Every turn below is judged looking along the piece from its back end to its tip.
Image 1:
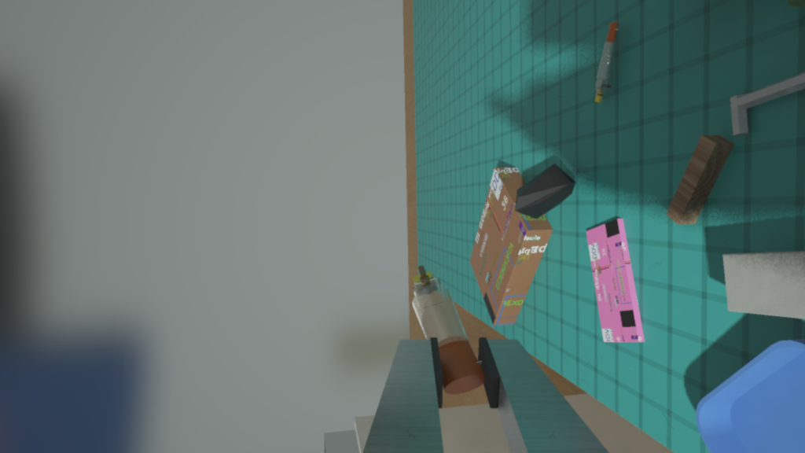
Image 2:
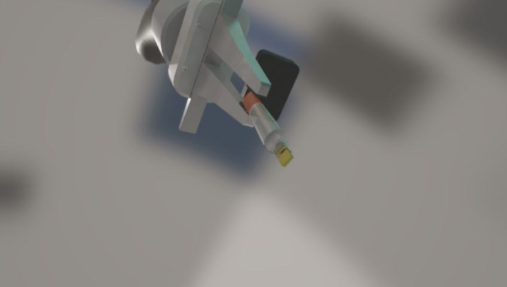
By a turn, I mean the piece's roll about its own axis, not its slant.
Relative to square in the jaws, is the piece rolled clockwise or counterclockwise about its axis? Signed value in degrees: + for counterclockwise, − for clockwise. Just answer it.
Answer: 15.8
